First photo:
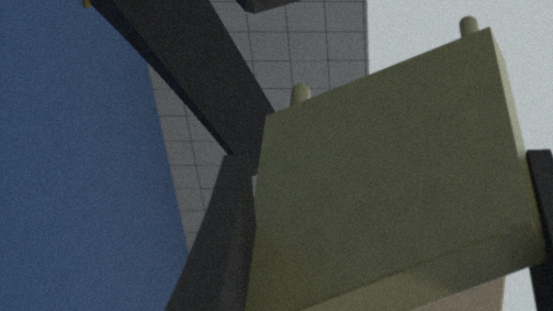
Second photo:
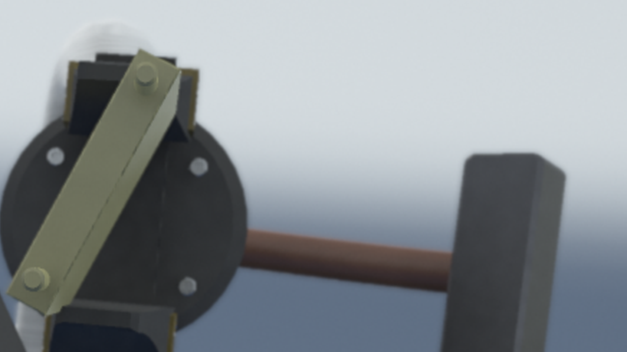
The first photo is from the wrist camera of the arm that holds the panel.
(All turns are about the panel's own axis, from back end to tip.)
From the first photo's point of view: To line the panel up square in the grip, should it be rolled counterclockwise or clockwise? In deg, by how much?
24° clockwise

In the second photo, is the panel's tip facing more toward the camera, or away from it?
Toward

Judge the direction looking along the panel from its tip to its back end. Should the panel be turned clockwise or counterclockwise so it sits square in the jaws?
Counterclockwise
